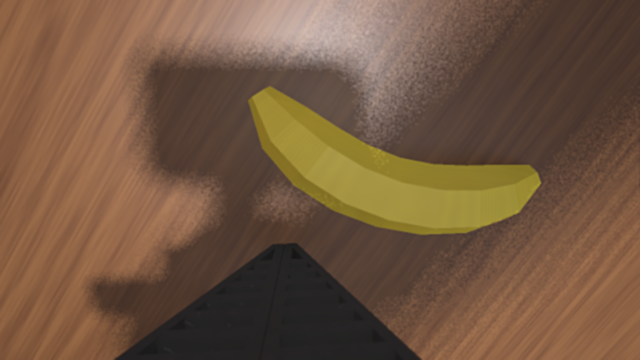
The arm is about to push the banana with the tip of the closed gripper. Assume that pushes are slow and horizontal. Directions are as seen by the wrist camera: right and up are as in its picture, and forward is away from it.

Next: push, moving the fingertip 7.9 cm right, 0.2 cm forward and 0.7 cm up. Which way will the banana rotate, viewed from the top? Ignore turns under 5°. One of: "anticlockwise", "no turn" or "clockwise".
no turn

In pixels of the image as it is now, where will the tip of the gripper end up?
(480, 240)

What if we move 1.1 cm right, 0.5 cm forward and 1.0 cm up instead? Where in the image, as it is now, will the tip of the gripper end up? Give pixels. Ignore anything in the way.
(312, 232)

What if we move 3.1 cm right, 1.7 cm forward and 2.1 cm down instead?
(357, 297)

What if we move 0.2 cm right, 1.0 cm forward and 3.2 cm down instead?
(291, 329)
